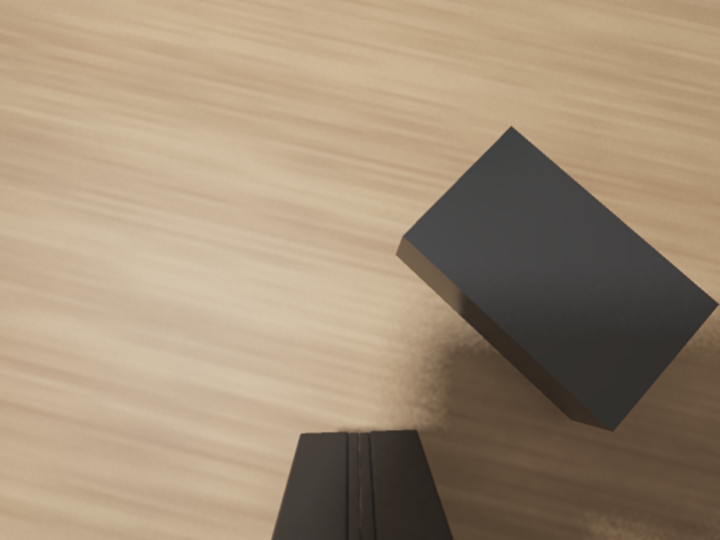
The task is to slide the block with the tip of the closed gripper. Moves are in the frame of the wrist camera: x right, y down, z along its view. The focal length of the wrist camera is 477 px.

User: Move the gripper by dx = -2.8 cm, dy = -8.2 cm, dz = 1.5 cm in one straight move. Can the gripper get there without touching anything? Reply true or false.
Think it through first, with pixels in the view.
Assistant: Path of the gripper's tip: (359, 465) to (233, 73)
Height above the table: 1.4 cm to 1.4 cm
Nothing is in the way.
Answer: true

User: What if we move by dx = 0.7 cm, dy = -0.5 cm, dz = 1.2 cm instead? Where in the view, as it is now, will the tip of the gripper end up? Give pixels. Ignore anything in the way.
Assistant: (393, 422)

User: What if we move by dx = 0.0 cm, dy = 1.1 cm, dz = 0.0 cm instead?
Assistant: (359, 523)
